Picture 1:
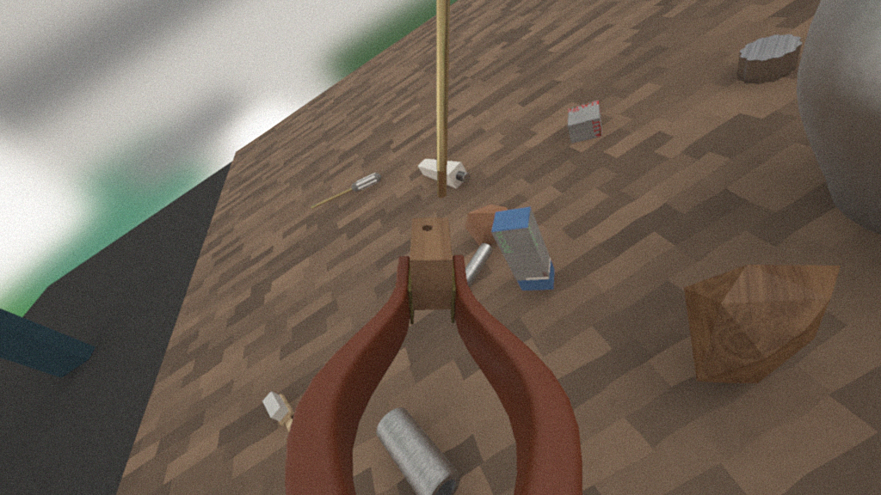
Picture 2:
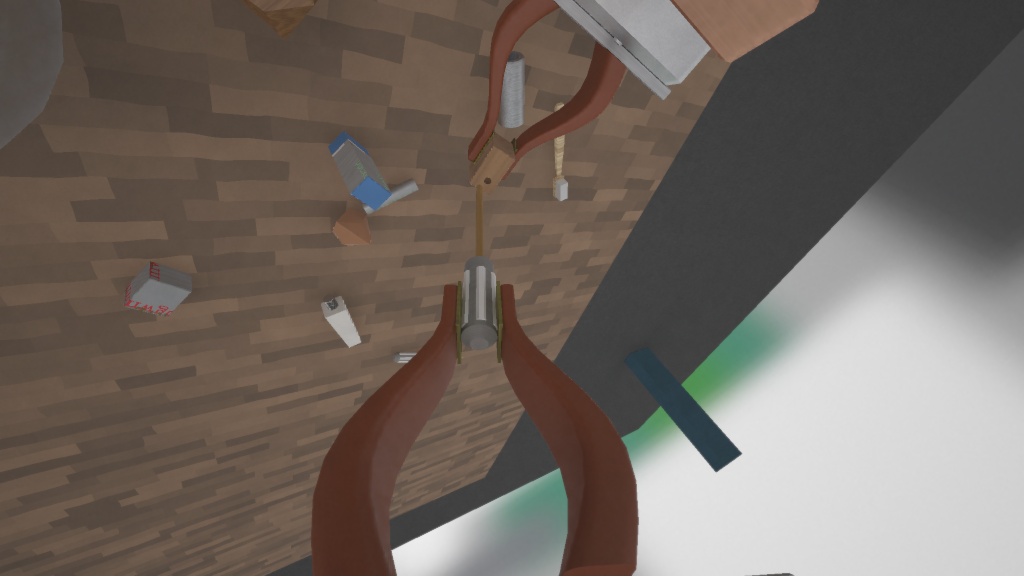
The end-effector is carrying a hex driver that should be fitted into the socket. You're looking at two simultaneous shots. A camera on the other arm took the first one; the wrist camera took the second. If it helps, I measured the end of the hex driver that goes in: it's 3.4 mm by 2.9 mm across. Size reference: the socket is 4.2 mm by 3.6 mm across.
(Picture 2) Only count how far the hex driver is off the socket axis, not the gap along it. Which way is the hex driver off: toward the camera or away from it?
Toward the camera, 2.5 mm.
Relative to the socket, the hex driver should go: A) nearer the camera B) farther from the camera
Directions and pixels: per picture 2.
B
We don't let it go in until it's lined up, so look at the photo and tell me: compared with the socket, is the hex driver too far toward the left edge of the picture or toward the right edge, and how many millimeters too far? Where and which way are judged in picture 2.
Toward the left edge, 4.6 mm
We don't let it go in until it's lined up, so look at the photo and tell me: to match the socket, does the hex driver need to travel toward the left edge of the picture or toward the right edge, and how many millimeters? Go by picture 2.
Toward the right edge, 4.6 mm
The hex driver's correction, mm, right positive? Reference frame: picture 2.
4.6 mm
